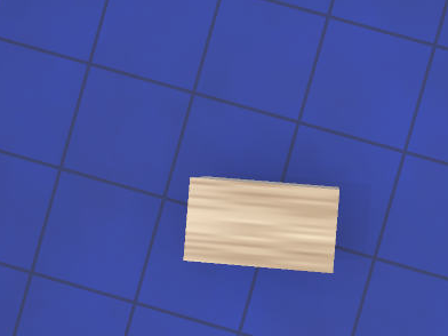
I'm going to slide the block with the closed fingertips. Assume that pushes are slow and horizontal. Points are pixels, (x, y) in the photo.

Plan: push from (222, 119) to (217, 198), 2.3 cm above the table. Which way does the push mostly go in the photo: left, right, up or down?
down

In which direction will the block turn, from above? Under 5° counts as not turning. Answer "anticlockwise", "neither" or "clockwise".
anticlockwise
